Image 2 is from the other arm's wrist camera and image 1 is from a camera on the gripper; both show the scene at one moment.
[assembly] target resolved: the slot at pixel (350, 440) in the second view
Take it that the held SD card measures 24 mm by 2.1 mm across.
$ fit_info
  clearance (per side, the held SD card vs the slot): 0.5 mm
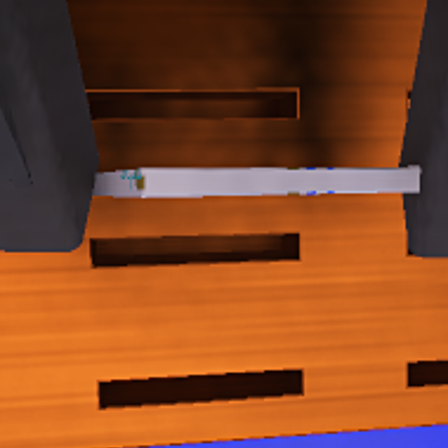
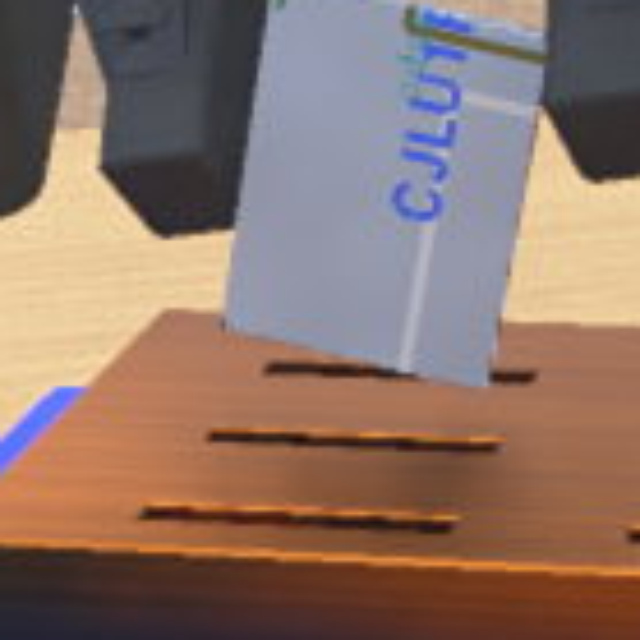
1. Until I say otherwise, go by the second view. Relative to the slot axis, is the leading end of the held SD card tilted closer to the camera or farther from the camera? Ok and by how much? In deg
Farther, 2.2°

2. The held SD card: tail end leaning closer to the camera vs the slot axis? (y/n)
Yes

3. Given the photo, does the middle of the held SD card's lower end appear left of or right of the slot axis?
Right

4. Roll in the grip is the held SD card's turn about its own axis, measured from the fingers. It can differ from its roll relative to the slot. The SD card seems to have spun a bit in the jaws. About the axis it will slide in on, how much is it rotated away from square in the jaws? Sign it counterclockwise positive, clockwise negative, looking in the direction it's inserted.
1.9°

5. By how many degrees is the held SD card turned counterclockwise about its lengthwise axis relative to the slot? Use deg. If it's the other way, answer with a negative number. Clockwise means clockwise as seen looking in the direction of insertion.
-0.5

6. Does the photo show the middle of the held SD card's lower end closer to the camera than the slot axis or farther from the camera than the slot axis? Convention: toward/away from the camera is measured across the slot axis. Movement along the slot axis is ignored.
Farther
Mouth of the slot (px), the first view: [198, 250]
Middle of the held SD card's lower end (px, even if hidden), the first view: [185, 183]
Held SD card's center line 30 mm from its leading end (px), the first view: [283, 181]
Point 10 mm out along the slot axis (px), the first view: [205, 258]
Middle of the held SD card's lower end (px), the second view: [354, 356]
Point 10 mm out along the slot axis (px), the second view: [345, 328]
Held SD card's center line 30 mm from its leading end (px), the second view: [411, 26]
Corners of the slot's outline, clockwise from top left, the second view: [213, 427], [499, 439], [491, 453], [202, 440]
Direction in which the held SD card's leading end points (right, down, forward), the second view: [-0.19, 0.93, 0.33]
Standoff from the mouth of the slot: 4.6 mm
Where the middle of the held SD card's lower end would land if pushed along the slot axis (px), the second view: [356, 406]
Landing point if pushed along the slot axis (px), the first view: [183, 183]
